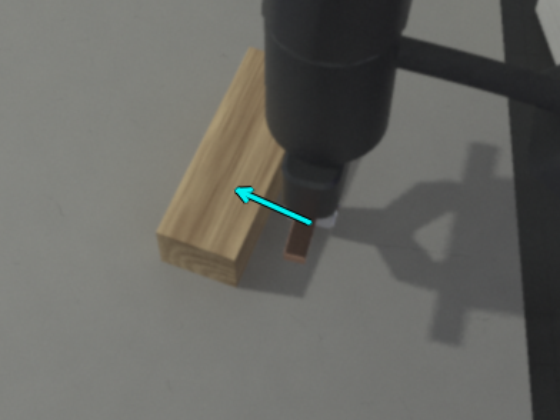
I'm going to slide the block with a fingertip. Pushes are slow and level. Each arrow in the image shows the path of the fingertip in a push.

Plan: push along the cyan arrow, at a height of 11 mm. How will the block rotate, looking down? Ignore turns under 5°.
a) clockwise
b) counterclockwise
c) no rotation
a
